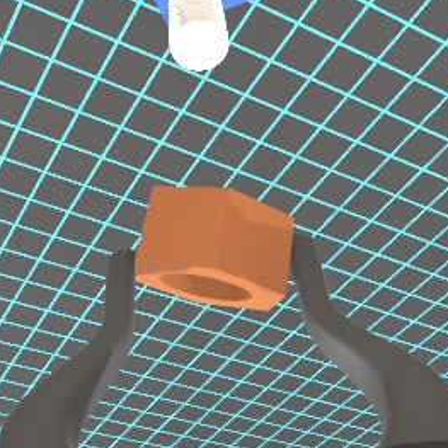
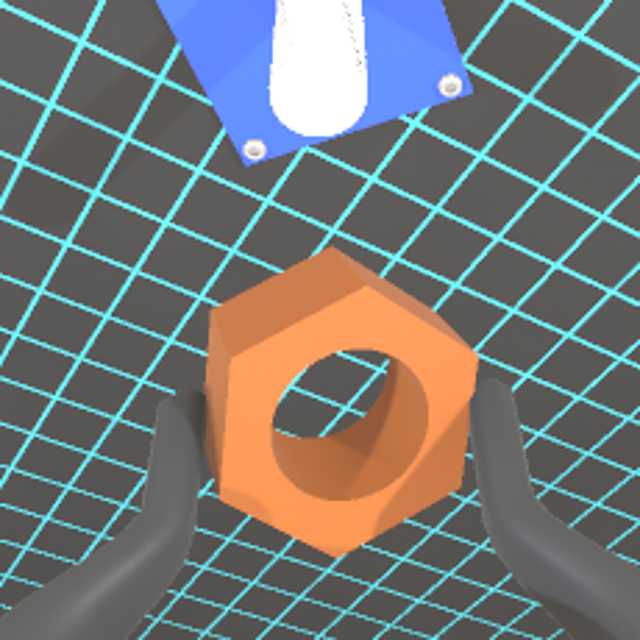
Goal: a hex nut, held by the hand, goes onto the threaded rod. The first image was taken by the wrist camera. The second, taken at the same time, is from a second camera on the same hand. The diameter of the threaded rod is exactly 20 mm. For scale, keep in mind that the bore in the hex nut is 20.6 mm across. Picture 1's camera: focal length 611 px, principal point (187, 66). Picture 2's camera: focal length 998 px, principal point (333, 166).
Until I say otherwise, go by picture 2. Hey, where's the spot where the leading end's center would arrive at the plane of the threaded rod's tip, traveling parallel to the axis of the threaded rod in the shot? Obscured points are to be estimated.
(318, 99)

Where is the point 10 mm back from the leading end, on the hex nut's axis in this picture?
(337, 401)

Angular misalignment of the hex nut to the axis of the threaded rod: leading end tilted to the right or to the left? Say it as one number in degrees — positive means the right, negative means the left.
-14

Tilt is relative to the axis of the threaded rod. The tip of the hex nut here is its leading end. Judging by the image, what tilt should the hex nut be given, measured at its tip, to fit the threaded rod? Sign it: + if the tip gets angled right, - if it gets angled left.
14°

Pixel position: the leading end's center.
(318, 370)

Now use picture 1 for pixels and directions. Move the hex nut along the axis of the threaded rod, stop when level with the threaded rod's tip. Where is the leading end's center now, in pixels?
(199, 47)

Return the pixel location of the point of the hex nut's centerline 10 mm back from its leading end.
(210, 256)

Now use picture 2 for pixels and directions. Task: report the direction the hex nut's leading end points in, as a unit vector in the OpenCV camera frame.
[-0.26, -0.22, 0.94]

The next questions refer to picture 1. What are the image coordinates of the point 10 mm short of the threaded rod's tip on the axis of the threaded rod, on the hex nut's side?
(201, 64)

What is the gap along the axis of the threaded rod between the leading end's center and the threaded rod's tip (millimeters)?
71.7

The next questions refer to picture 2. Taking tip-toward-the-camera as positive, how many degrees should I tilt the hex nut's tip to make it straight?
23 degrees

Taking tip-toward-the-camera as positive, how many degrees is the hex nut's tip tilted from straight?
-23 degrees

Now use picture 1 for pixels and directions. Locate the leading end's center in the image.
(218, 213)

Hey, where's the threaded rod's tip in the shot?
(199, 47)

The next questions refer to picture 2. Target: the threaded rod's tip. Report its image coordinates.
(318, 98)
